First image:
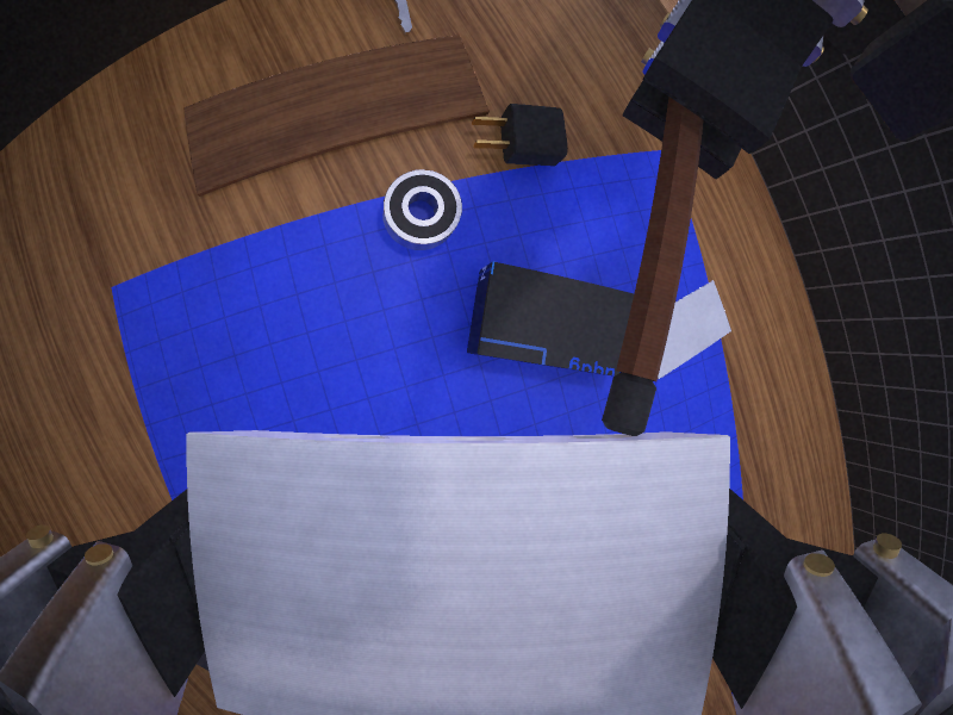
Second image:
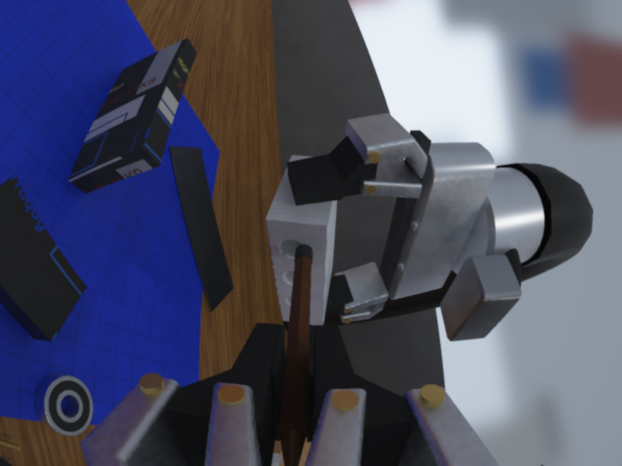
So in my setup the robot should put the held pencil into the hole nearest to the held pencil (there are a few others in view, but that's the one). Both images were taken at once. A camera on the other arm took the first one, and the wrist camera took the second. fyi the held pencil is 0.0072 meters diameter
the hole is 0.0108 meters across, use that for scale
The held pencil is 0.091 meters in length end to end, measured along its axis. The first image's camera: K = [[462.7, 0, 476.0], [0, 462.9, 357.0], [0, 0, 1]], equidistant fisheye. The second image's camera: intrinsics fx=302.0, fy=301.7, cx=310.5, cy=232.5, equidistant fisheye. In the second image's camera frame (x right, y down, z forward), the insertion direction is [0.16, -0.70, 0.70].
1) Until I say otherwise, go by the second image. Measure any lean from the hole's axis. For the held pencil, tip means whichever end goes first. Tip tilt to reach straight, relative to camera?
16° toward the camera.

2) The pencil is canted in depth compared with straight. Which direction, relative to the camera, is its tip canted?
Away from the camera

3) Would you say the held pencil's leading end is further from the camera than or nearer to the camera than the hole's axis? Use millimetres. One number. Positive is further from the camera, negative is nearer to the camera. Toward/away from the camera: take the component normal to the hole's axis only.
-2.6

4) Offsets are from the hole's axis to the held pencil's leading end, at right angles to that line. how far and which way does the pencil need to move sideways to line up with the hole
4.8 mm left

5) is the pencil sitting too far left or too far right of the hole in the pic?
too far right

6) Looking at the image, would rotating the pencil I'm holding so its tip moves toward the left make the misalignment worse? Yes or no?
Yes
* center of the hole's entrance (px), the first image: (603, 436)
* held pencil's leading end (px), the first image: (621, 431)
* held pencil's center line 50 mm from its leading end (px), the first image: (681, 146)
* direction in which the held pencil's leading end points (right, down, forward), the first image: [-0.25, 0.97, 0.02]
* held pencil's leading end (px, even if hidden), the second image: (304, 250)
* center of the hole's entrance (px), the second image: (292, 249)
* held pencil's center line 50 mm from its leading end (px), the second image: (298, 347)
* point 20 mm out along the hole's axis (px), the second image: (281, 288)
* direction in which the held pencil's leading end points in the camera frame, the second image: [0.02, -0.51, 0.86]
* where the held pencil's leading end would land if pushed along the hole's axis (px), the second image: (304, 248)
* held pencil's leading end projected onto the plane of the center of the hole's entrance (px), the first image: (621, 437)
